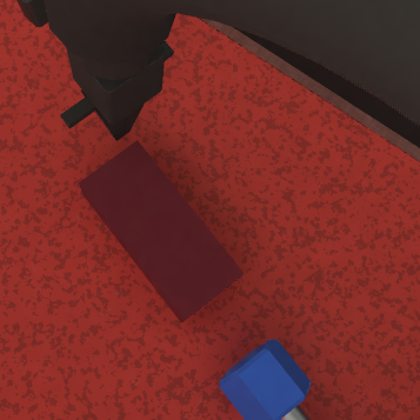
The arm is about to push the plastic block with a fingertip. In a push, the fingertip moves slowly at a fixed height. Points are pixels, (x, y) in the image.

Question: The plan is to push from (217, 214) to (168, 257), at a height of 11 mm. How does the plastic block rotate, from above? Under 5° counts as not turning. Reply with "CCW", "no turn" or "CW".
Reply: CW
